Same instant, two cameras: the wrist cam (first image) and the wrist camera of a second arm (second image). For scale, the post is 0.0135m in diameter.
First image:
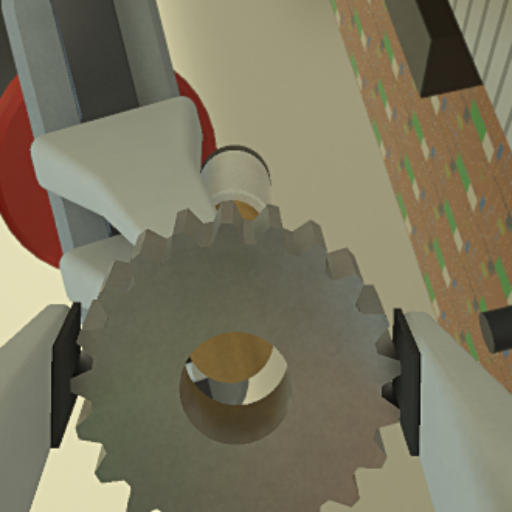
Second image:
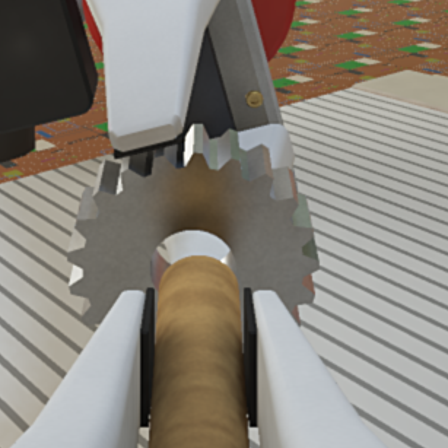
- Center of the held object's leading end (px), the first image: (236, 353)
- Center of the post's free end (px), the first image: (229, 339)
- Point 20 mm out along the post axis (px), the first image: (228, 394)
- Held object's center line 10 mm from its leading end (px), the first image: (236, 381)
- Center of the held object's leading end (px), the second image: (192, 269)
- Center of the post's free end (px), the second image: (198, 291)
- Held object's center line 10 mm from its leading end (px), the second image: (193, 240)
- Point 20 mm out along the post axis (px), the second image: (198, 230)
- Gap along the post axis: 0.88 cm
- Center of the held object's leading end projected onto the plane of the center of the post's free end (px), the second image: (192, 298)
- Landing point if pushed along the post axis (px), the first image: (236, 330)

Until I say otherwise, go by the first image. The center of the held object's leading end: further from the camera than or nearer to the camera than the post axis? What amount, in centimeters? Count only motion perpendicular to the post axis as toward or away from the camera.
Nearer, 0.13 cm

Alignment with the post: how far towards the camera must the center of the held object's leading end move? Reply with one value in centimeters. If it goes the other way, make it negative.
-0.13
